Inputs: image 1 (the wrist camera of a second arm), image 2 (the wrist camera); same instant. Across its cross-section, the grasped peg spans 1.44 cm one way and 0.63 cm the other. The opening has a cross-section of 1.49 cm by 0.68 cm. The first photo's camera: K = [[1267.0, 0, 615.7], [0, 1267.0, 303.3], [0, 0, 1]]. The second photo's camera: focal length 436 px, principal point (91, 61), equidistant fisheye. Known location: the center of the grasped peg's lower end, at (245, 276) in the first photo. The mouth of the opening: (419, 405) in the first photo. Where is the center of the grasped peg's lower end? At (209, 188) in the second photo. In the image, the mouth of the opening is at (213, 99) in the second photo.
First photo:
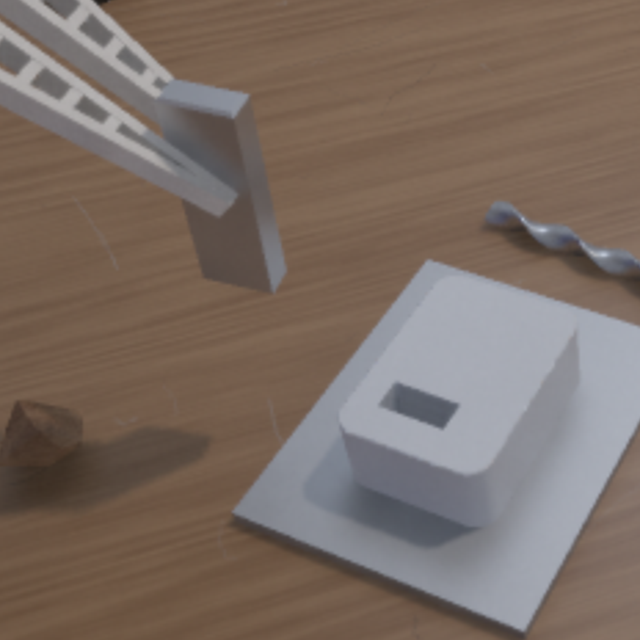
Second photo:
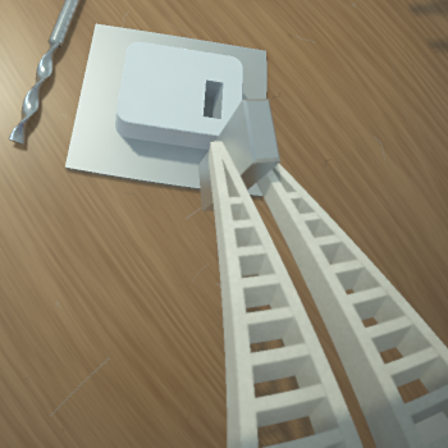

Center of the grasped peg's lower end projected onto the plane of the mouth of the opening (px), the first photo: (266, 339)
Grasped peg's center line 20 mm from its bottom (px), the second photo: (228, 167)
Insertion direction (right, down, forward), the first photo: [0.02, 0.69, 0.73]
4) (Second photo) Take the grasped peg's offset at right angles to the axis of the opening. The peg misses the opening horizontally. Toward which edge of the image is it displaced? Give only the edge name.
left
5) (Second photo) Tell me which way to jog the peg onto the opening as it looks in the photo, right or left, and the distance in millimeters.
Right, 9.3 millimeters
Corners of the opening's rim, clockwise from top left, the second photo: (206, 79), (223, 82), (221, 119), (203, 116)
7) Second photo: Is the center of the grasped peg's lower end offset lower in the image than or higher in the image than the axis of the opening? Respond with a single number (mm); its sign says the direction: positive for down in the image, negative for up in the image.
36.5
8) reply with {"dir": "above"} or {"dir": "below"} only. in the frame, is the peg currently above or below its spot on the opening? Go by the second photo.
{"dir": "below"}
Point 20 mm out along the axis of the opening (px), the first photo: (404, 336)
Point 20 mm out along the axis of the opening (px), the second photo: (227, 75)
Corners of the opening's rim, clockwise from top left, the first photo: (395, 381), (460, 404), (443, 429), (377, 405)
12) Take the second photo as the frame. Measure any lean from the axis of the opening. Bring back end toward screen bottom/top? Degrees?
Toward screen bottom, 5°
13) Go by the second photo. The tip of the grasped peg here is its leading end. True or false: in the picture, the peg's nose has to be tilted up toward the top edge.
True
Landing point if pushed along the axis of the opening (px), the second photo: (197, 198)
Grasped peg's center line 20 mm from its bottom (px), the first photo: (227, 203)
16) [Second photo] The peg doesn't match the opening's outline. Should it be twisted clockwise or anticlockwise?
clockwise
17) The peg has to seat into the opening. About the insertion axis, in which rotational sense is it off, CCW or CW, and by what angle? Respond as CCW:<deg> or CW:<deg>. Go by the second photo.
CCW:11
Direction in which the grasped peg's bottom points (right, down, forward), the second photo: [0.00, 0.53, 0.85]
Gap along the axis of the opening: 18.4 mm
